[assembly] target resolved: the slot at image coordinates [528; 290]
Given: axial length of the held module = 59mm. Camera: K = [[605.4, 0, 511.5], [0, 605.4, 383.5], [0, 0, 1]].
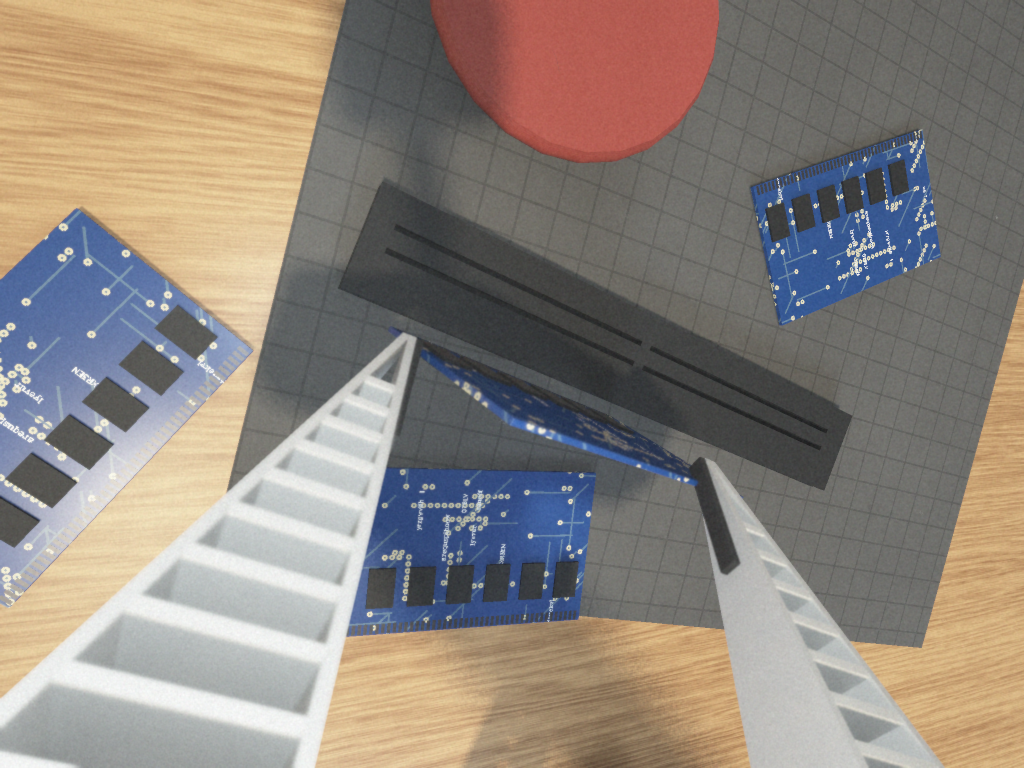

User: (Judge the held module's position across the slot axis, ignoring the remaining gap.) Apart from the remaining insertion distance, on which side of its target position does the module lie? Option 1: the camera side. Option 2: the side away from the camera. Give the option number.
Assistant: 1

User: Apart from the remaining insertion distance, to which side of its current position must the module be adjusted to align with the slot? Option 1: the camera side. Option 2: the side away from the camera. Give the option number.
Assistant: 2

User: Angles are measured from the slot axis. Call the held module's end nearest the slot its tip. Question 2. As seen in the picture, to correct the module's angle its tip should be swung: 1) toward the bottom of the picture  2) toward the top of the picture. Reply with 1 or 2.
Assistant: 1

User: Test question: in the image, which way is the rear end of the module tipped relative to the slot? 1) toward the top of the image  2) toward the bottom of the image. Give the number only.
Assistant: 2

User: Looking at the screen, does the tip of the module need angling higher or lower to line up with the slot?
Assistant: Lower

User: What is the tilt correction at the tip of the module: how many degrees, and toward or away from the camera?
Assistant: 16.4° away from the camera

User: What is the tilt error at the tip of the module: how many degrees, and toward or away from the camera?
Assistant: 16.4° toward the camera

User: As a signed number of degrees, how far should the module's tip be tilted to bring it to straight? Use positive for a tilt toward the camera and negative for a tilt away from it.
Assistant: -16.4°

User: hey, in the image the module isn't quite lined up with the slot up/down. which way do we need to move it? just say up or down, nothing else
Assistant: up
